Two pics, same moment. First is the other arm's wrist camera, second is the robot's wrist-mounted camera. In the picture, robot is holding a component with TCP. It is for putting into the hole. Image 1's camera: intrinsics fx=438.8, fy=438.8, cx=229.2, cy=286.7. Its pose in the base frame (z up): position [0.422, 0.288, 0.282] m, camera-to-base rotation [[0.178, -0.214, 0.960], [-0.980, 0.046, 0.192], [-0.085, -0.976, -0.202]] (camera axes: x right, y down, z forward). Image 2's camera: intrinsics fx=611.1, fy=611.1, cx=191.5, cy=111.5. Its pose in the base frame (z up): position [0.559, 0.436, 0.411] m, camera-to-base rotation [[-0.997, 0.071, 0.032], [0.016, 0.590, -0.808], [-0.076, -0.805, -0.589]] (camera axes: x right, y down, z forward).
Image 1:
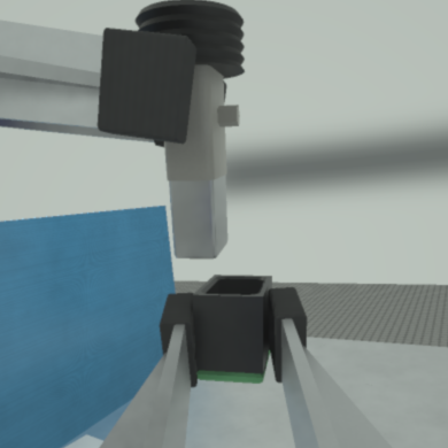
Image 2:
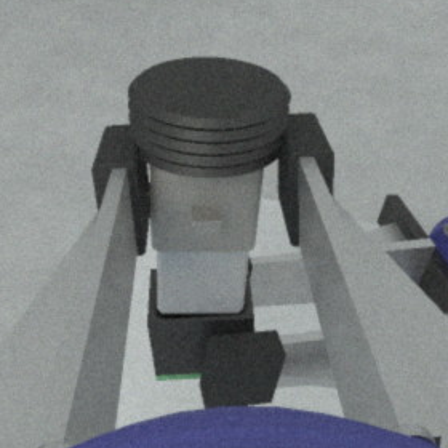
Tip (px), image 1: (202, 250)
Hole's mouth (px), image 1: (235, 284)
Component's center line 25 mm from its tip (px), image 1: (198, 174)
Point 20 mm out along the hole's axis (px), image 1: (234, 225)
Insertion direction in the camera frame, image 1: [0.02, 0.97, 0.22]
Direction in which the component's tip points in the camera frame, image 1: [0.03, 0.95, 0.31]
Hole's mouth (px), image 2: (199, 292)
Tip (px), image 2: (199, 294)
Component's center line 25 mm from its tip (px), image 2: (202, 230)
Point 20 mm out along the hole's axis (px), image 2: (195, 246)
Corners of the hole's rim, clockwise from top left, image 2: (157, 274), (241, 269), (245, 312), (155, 317)
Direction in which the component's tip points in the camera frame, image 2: [-0.03, 0.85, 0.53]
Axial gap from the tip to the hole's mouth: 11.8 mm
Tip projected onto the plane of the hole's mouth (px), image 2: (202, 321)
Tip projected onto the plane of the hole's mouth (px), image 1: (204, 283)
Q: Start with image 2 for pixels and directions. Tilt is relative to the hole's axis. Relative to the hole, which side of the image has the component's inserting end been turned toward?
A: Left
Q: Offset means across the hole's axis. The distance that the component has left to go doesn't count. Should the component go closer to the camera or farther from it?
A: Farther
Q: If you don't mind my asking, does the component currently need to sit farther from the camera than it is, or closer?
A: farther
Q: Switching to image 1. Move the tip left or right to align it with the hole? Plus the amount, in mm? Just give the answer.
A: Right, 11.0 mm
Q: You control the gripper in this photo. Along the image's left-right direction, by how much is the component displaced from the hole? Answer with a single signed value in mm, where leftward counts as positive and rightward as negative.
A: +11.0 mm
